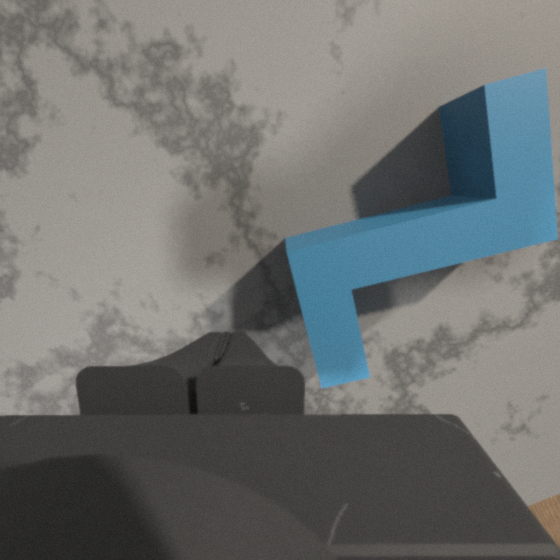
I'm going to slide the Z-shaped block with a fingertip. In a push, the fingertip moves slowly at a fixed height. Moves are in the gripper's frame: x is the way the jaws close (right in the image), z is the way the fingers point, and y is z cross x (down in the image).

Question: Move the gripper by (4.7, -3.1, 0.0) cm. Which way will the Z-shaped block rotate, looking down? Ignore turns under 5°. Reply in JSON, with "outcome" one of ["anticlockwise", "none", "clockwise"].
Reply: {"outcome": "none"}

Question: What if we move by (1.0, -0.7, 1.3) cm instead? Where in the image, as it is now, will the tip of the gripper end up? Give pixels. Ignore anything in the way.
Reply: (255, 318)

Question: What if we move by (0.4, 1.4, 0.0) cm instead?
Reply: (240, 378)

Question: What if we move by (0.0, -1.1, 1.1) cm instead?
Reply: (230, 312)
